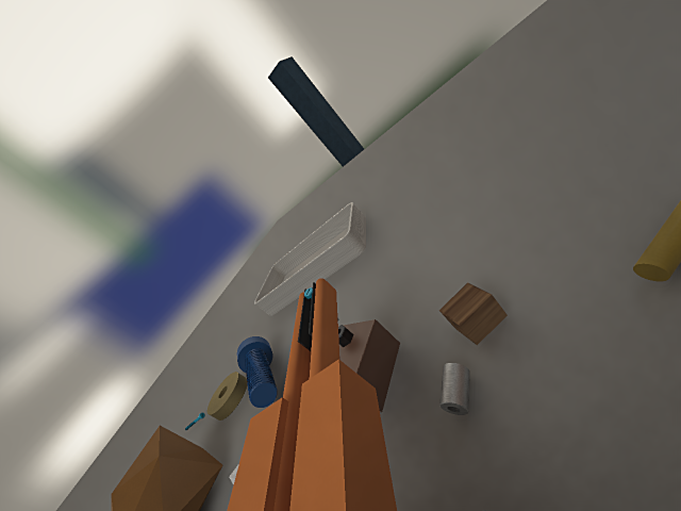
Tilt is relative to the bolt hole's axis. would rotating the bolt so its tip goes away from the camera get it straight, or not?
no
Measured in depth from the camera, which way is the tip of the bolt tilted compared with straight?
Away from the camera
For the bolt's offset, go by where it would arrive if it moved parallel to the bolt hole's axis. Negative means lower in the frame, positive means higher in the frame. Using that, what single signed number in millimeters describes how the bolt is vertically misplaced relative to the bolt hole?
+4.4 mm
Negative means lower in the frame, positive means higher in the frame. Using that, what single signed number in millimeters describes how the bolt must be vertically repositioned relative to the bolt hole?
-4.4 mm
